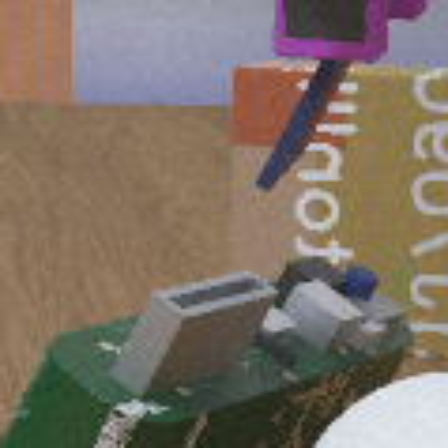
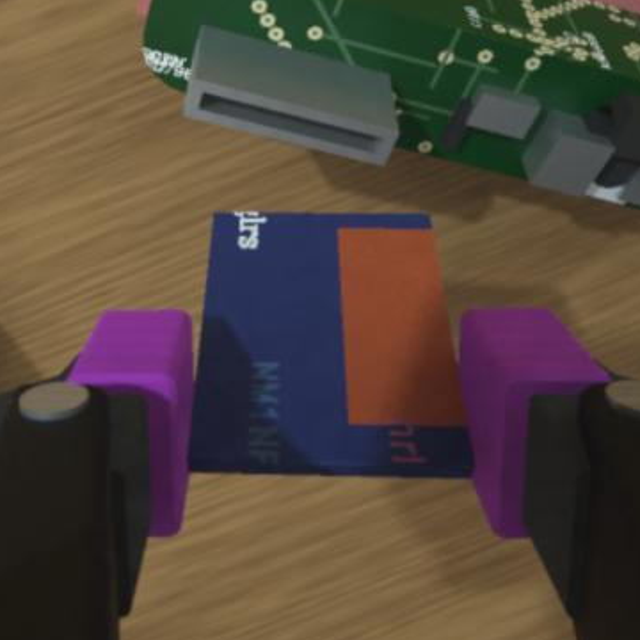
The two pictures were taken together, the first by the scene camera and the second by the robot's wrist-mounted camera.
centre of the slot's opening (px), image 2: [291, 123]
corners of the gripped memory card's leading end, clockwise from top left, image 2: [213, 210], [429, 212], [427, 226], [214, 224]
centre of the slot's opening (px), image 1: [218, 292]
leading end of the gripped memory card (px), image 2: [320, 218]
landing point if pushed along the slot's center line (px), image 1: [217, 282]
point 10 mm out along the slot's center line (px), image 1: [249, 234]
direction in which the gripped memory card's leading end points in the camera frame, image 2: [0.04, -0.64, 0.77]
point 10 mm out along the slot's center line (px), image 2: [291, 171]
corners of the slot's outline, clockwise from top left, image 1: [167, 297], [251, 277], [266, 287], [182, 309]
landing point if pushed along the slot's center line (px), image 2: [317, 117]
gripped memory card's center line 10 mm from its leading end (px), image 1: [312, 107]
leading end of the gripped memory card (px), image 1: [280, 167]
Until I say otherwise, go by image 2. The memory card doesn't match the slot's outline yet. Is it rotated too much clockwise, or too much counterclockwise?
It's rotated too much counterclockwise.
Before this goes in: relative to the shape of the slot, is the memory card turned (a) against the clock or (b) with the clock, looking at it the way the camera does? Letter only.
a
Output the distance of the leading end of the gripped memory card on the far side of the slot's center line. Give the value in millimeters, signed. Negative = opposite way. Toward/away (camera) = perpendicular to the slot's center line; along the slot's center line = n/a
-0.8
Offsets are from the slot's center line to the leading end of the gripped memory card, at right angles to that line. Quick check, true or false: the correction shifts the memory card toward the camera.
False
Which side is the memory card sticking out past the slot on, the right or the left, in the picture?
right
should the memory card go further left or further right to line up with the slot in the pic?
further left
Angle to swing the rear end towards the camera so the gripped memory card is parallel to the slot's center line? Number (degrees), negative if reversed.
0
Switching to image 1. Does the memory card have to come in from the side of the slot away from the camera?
Yes
